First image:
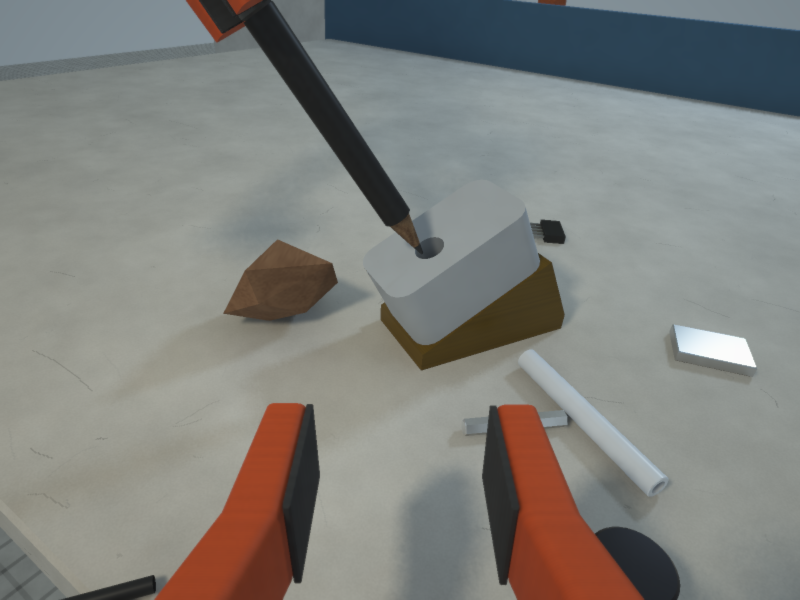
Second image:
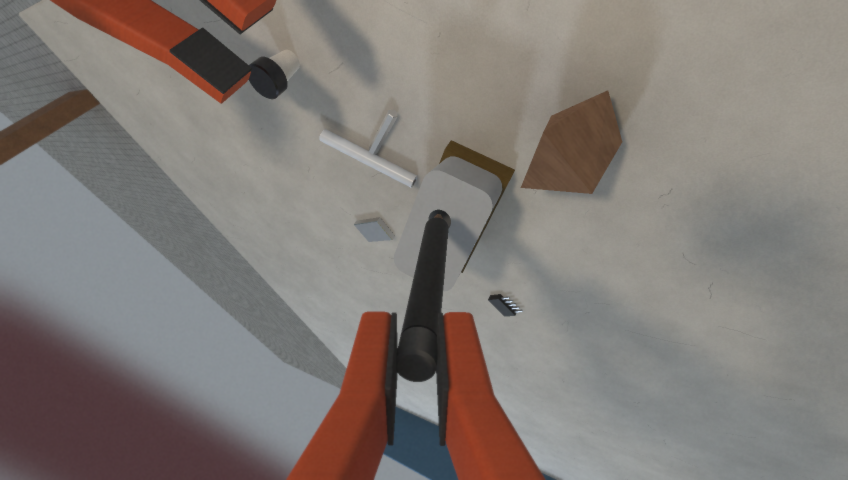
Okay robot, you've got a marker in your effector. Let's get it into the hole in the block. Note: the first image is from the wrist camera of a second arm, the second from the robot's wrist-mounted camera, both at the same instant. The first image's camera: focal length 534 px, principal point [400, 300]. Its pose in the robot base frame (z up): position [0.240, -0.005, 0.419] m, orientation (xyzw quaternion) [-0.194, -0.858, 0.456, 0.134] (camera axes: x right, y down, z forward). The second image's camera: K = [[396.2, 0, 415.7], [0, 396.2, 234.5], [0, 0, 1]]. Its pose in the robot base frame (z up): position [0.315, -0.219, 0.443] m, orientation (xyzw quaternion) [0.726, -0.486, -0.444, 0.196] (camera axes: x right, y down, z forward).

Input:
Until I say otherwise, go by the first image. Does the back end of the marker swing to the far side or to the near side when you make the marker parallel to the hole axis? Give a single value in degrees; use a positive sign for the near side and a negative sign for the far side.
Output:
11

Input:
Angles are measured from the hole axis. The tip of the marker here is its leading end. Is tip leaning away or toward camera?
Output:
toward

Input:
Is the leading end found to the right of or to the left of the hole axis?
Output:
Left

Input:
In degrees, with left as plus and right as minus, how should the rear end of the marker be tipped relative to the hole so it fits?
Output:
-8°

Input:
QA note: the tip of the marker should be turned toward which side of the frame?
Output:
Left

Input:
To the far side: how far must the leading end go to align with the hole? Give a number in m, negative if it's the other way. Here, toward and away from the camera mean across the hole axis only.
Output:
0.003

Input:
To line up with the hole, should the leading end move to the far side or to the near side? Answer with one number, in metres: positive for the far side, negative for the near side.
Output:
0.003

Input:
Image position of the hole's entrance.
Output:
[429, 247]

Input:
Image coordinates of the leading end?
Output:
[422, 253]

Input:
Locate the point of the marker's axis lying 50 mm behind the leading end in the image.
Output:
[361, 164]

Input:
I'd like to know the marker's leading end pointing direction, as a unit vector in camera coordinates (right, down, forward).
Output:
[0.52, 0.69, 0.50]

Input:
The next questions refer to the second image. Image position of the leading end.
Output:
[438, 213]

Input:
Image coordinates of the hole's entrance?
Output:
[439, 220]

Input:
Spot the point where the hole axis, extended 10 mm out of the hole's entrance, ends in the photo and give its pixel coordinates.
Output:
[434, 227]

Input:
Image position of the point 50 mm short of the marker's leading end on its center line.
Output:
[433, 251]

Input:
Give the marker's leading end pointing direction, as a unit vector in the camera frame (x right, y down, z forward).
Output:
[0.11, -0.41, 0.90]

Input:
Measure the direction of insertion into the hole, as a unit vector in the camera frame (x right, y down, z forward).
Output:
[0.34, -0.39, 0.85]

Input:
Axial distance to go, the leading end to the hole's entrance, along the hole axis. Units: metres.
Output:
0.001 m

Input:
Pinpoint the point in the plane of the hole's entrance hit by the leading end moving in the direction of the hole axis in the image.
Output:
[439, 212]

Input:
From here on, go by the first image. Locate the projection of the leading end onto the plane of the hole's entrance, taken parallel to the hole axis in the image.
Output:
[423, 255]

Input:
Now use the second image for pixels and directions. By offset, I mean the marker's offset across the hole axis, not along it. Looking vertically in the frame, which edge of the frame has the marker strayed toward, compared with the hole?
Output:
The top edge

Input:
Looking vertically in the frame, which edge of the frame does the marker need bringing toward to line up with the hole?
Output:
The bottom edge
